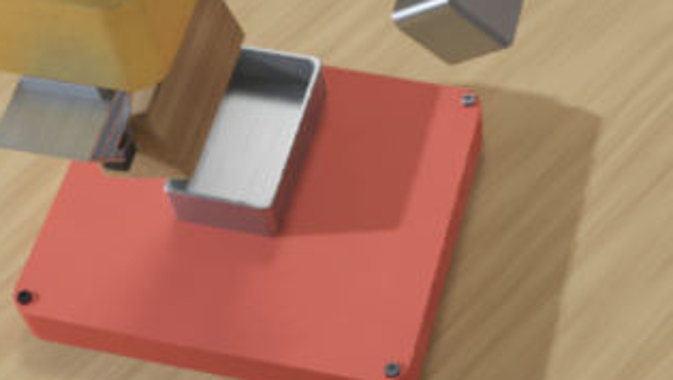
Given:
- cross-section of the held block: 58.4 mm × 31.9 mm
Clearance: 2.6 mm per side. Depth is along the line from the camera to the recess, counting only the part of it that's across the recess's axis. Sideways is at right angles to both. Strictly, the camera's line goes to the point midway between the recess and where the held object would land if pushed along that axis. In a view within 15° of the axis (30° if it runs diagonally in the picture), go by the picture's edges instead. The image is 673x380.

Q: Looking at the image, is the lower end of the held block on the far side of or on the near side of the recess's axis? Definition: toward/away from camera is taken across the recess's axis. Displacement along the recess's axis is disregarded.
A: near side
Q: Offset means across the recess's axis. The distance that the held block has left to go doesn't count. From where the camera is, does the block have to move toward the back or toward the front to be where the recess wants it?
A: back
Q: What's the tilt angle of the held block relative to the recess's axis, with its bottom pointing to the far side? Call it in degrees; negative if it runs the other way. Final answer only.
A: -7.9
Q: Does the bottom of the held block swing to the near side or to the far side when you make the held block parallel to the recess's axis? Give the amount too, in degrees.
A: 7.9° to the far side
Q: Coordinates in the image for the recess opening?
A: (244, 122)
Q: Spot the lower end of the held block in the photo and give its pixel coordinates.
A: (178, 104)
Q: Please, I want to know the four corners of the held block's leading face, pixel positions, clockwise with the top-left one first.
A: (165, 36), (244, 35), (191, 178), (108, 176)
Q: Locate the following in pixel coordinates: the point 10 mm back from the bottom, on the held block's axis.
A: (165, 86)
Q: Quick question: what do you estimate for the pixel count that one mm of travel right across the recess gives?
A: 2.8
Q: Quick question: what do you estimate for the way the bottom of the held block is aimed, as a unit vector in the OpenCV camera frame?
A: [0.27, 0.62, 0.74]
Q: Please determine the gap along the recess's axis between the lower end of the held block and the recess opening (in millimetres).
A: 49
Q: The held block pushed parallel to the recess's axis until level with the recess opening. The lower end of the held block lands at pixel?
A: (205, 182)
